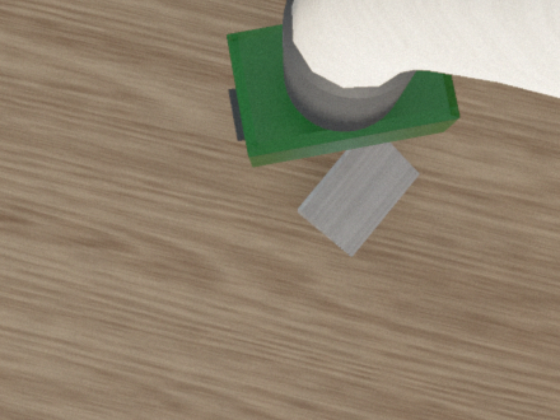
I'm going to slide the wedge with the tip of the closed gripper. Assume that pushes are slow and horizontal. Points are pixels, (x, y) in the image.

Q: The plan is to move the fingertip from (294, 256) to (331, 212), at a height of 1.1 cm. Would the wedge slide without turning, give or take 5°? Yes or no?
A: Yes
